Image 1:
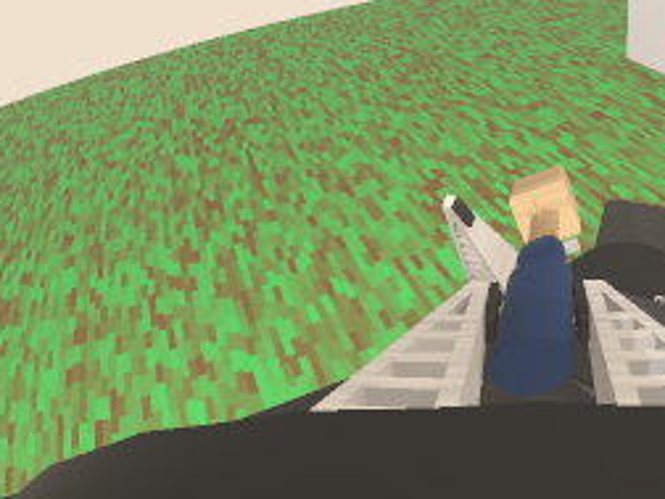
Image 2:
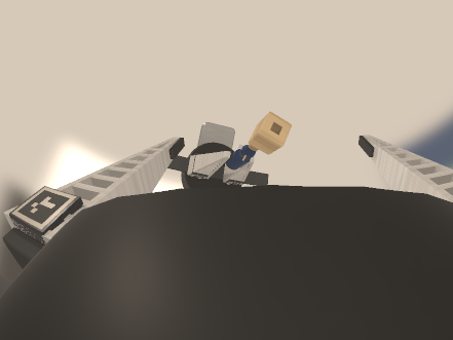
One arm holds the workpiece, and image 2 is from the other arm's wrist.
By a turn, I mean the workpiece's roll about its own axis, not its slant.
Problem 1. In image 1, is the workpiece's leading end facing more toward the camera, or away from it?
away
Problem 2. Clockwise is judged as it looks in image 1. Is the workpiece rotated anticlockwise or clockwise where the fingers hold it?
anticlockwise
